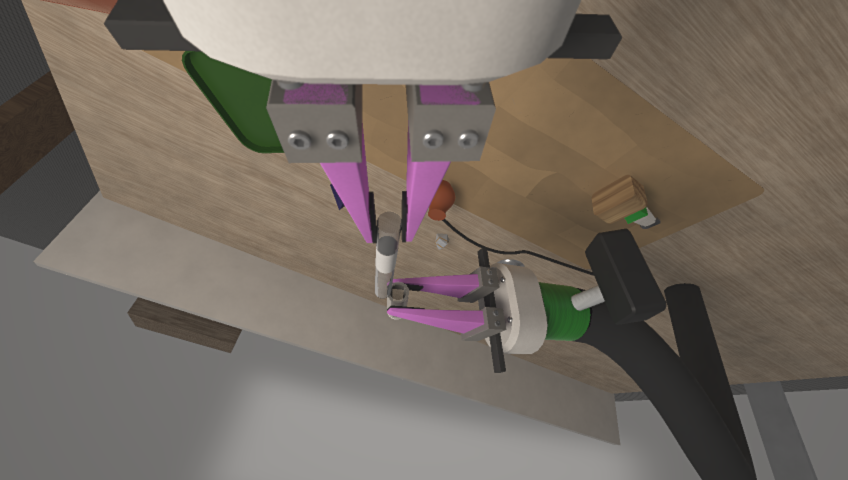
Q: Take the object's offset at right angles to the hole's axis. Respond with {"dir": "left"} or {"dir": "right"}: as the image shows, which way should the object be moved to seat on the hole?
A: {"dir": "right"}

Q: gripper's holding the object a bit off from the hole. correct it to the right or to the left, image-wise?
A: to the right

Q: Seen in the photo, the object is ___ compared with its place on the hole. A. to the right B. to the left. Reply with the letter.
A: B

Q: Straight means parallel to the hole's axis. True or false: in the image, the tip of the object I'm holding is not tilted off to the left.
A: False

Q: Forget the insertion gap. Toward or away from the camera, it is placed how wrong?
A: Too much toward the camera

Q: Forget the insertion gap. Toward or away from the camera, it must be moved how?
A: Away from the camera
